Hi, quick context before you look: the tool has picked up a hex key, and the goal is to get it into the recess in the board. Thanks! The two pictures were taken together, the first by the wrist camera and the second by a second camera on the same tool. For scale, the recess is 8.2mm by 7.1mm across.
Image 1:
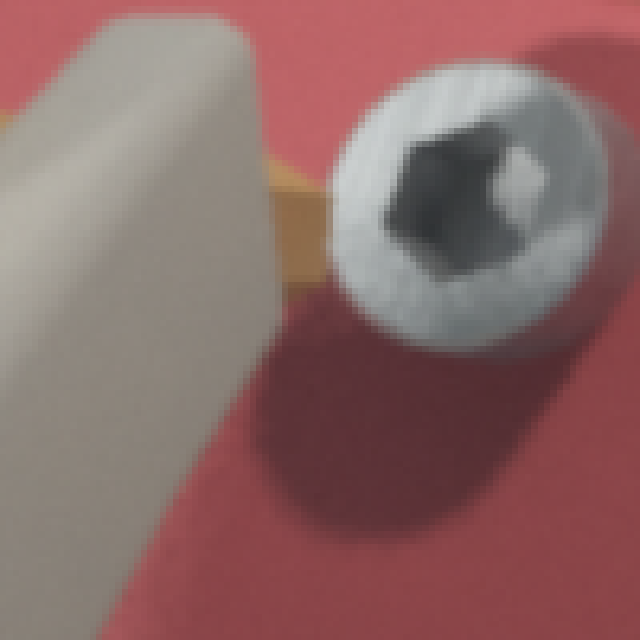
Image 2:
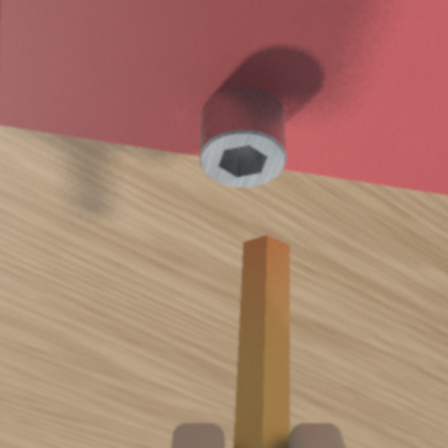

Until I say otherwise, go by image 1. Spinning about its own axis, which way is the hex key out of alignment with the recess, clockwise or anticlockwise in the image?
It's out anticlockwise.
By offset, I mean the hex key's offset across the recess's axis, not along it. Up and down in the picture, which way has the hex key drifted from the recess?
Down
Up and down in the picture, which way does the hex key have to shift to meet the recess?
Up
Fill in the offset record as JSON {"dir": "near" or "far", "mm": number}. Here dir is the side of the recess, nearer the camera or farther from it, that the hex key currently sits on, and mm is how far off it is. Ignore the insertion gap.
{"dir": "far", "mm": 2}
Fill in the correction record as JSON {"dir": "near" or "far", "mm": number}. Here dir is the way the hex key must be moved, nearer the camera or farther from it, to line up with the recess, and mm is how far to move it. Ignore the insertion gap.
{"dir": "near", "mm": 2}
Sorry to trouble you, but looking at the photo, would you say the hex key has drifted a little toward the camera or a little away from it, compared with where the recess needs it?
away
